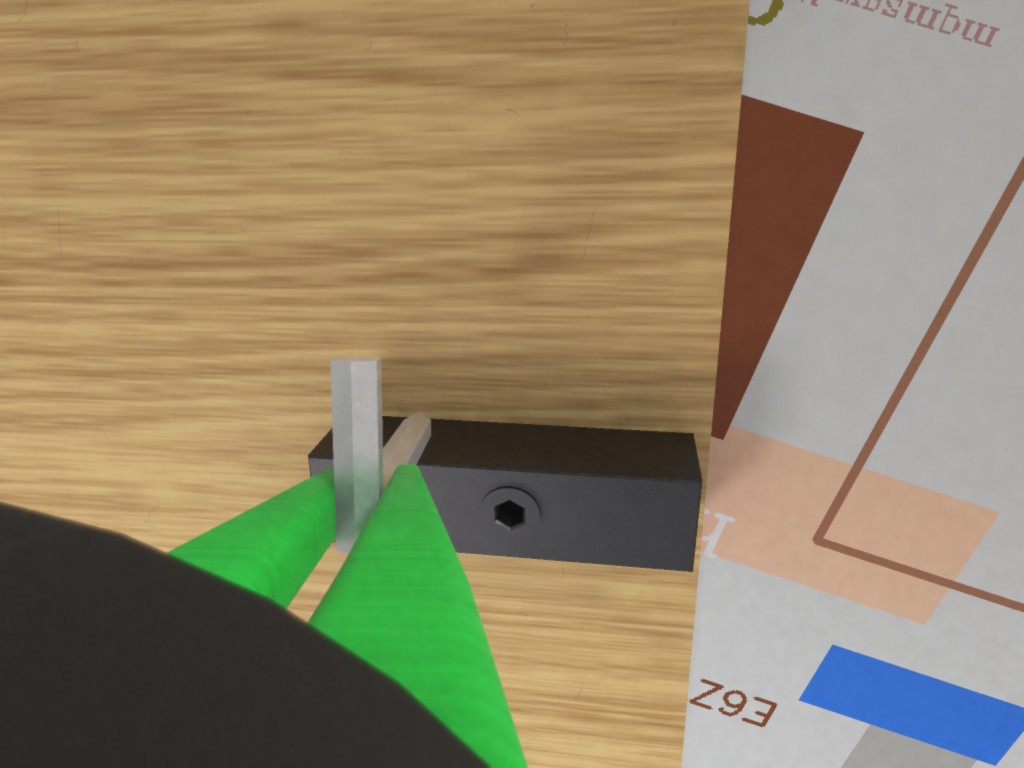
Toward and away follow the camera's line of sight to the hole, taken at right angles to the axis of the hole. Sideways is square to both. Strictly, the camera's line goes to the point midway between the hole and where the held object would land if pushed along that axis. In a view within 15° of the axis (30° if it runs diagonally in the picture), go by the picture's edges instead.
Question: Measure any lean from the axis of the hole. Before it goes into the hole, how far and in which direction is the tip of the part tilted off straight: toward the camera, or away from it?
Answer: 16° away from the camera
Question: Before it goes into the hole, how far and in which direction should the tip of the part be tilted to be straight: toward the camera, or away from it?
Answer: 16° toward the camera
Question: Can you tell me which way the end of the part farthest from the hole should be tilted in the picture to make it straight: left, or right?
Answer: Left
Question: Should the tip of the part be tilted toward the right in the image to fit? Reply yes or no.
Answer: yes
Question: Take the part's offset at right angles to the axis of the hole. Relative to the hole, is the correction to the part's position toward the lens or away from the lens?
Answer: Away from the lens
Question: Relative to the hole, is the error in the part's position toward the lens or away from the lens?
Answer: Toward the lens
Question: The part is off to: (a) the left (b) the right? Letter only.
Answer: a
